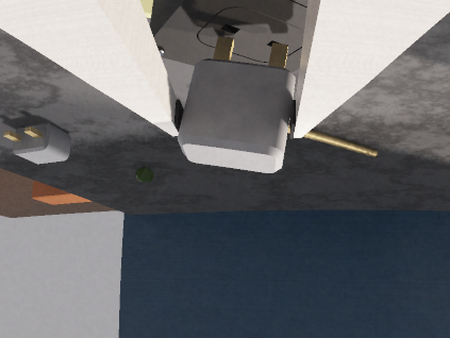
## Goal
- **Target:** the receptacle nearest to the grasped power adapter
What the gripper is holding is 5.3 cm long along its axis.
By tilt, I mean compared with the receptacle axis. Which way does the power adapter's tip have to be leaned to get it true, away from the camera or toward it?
Toward

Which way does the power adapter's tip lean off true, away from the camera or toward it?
Away

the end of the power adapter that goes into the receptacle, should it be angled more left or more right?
left

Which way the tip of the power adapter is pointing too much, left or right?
It points too much to the right.

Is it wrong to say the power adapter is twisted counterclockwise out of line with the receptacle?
No

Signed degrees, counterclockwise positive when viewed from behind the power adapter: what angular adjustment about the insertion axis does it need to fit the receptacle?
-34

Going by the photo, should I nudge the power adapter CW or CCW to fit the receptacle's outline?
Nudge it 34° CW.
